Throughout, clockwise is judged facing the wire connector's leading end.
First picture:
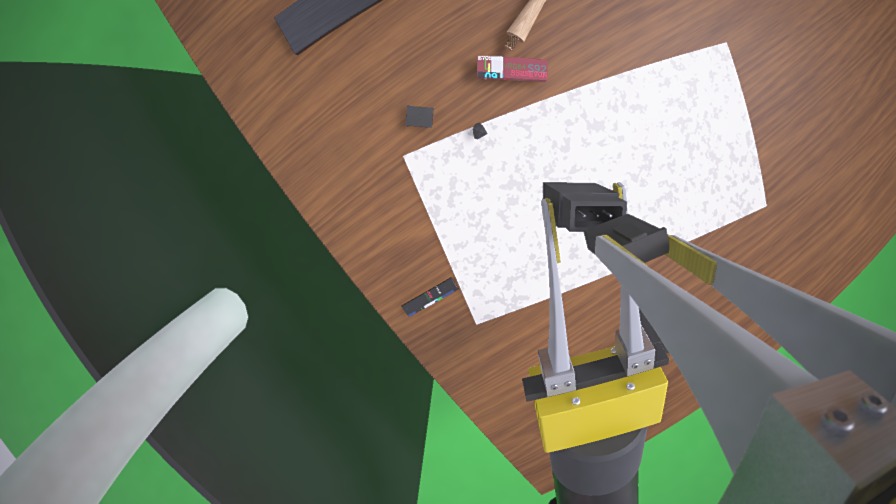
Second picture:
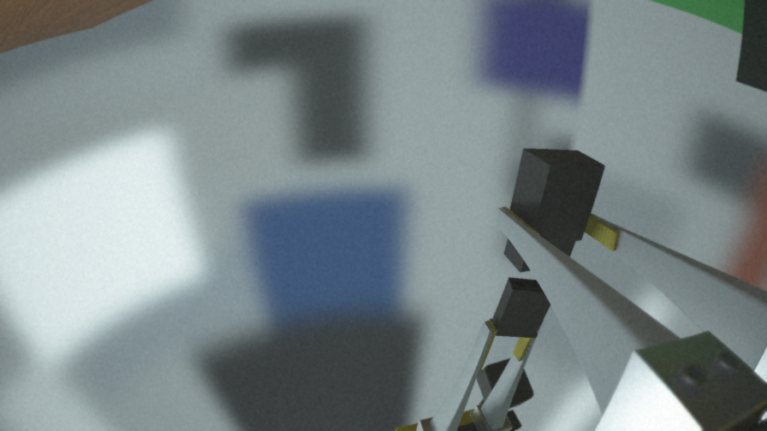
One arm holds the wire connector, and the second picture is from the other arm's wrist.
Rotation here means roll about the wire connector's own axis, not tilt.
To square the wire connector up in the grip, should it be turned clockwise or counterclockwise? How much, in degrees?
Counterclockwise, 19°
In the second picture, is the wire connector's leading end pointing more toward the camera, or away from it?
Toward
